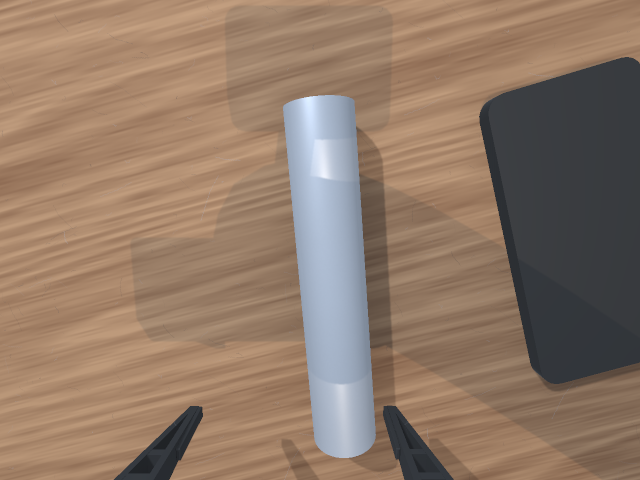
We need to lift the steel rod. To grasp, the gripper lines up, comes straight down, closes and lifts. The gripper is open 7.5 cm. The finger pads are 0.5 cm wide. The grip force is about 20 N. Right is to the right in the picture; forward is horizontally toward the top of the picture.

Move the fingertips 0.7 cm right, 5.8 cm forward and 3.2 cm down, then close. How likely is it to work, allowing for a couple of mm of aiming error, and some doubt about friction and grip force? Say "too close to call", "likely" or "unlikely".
too close to call

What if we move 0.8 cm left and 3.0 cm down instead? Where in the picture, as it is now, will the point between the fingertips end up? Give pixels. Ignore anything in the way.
[282, 371]
